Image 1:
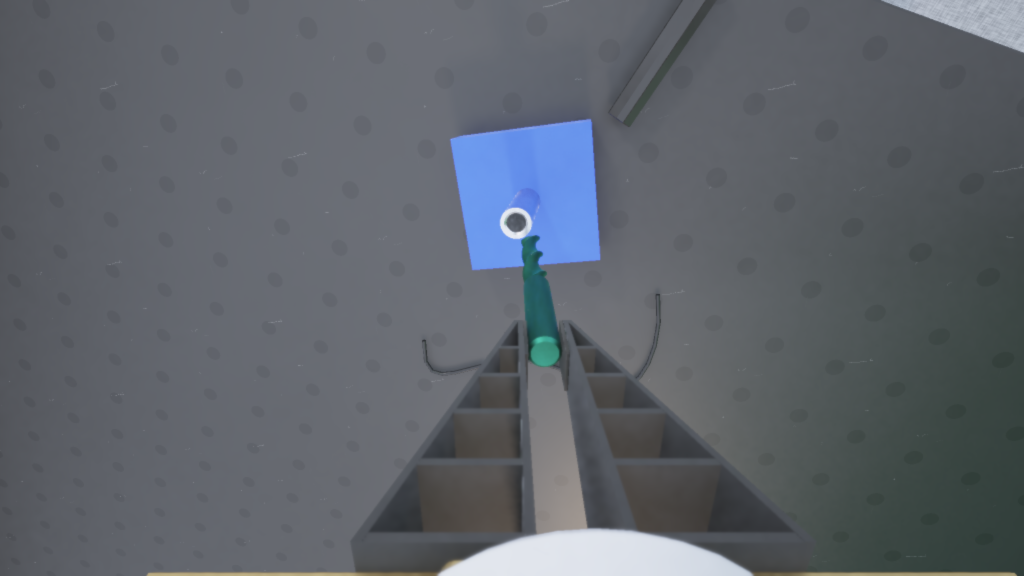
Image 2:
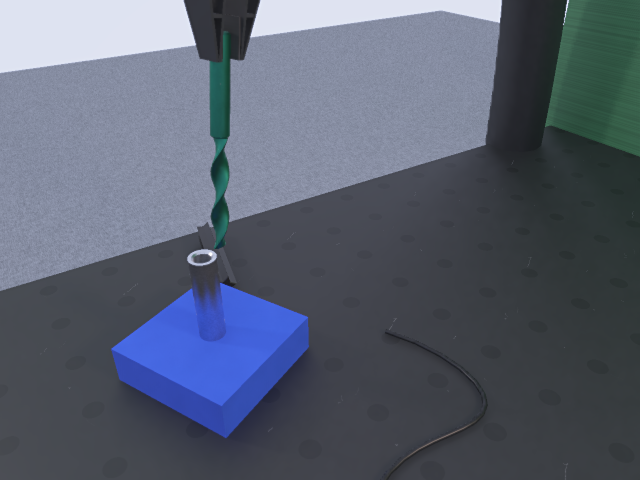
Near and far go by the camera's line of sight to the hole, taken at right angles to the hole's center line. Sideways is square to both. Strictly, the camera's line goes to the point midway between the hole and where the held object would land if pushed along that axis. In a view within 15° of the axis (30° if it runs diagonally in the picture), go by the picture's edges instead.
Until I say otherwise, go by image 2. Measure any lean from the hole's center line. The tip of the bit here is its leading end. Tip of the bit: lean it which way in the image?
Right
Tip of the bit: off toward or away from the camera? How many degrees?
Toward, 4.7°
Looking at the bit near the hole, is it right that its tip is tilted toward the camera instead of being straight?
Yes
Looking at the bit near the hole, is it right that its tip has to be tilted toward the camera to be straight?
No
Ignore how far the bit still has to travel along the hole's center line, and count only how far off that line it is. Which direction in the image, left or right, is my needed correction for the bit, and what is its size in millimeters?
Left, 11.4 mm
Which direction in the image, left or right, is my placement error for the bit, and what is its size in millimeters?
Right, 11.4 mm
